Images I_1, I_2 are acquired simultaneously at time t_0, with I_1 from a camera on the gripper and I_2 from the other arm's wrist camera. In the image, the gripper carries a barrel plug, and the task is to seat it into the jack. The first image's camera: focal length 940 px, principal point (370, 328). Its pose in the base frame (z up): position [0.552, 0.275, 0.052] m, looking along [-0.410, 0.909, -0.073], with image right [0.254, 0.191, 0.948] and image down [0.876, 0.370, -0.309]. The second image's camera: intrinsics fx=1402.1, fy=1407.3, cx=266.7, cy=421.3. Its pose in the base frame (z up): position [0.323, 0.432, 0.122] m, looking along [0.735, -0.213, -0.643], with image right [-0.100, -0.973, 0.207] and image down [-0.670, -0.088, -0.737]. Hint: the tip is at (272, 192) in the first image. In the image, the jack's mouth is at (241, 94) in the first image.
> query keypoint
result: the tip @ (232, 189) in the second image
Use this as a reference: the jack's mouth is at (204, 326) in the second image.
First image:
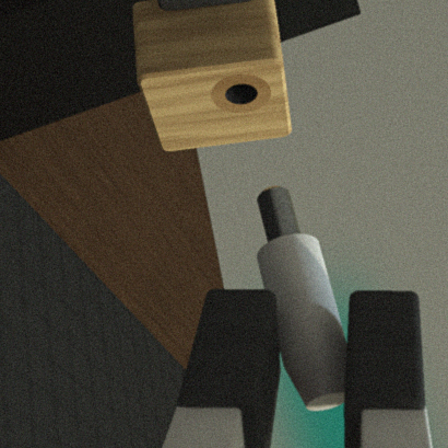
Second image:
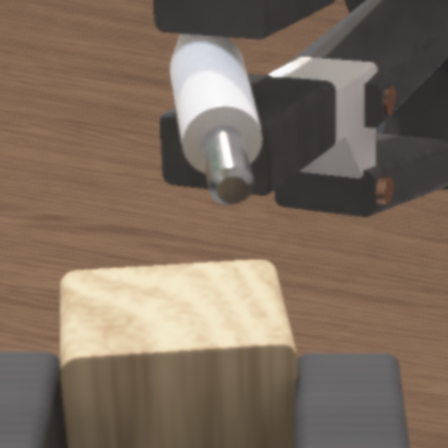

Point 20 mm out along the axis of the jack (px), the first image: (252, 189)
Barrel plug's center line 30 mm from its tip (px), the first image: (316, 359)
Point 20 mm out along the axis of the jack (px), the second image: (189, 236)
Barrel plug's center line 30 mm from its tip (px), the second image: (206, 67)
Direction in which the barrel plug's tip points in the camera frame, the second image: [0.13, 0.67, -0.73]
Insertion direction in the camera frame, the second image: [0.12, 0.59, -0.80]
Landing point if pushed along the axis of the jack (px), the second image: (256, 296)
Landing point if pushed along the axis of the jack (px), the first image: (256, 71)

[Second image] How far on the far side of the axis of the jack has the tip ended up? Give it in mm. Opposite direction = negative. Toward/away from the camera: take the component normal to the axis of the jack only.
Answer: -2.5

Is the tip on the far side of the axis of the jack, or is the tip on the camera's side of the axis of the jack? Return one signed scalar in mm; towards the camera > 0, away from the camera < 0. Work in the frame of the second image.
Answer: 2.5

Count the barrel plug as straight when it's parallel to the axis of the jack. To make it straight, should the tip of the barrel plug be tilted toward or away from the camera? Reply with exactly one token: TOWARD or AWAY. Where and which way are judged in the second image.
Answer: TOWARD

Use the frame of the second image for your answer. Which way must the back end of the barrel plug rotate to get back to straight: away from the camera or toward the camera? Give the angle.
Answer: Away from the camera, 6°

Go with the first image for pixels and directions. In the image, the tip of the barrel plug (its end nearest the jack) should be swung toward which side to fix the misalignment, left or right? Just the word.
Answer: right

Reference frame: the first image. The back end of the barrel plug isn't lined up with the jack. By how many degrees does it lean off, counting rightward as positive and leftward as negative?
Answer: +6°
